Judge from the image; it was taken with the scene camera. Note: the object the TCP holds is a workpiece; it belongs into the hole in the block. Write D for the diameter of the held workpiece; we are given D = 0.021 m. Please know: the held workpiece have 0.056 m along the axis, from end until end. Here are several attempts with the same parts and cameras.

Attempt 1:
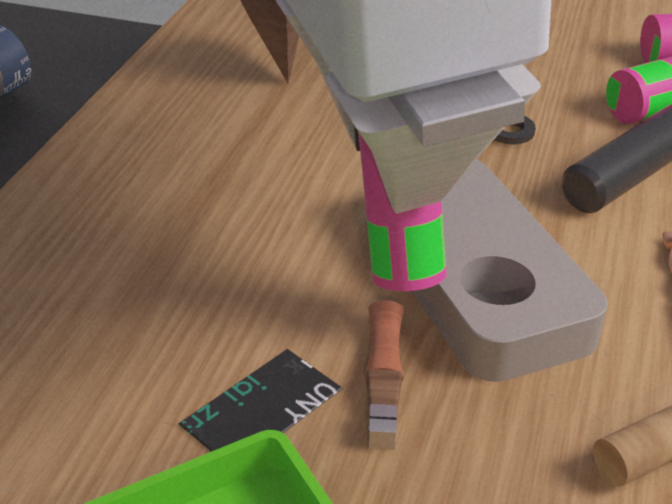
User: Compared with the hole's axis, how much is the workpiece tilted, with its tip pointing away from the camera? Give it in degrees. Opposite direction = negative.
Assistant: -16

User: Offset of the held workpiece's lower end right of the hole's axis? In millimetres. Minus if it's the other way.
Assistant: -25.0

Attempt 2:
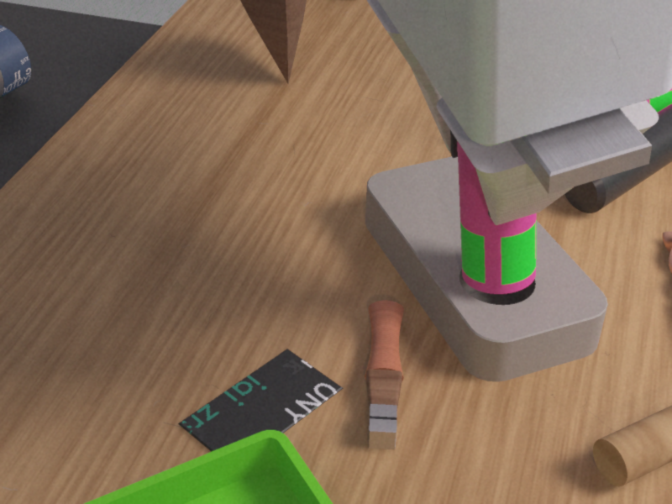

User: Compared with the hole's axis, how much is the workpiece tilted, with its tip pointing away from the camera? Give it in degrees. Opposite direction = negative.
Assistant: -4

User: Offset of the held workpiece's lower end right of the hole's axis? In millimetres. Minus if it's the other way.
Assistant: 0.1
